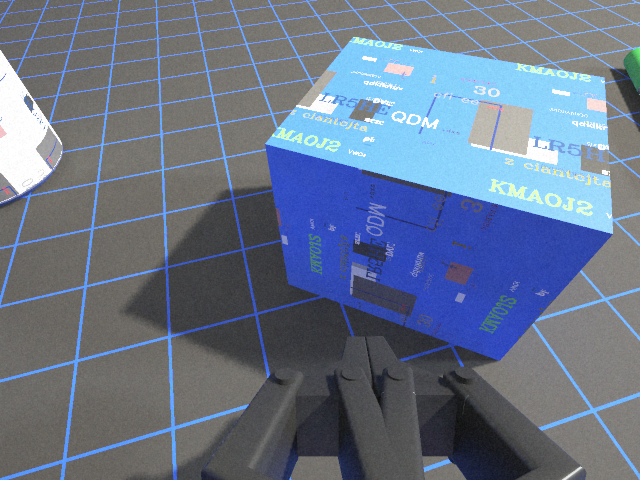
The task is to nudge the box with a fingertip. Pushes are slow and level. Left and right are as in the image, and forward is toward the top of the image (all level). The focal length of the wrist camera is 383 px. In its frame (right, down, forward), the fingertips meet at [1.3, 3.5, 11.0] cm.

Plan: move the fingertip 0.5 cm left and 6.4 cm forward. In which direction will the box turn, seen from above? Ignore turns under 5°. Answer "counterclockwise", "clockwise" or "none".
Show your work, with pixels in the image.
The push goes from [364, 361] to [340, 202].
In the image, it goes mostly up.
The center of mass is at [424, 194].
The push's line passes left of the center of mass.
Pushing up, left of the center of mass, turns it clockwise.
Answer: clockwise
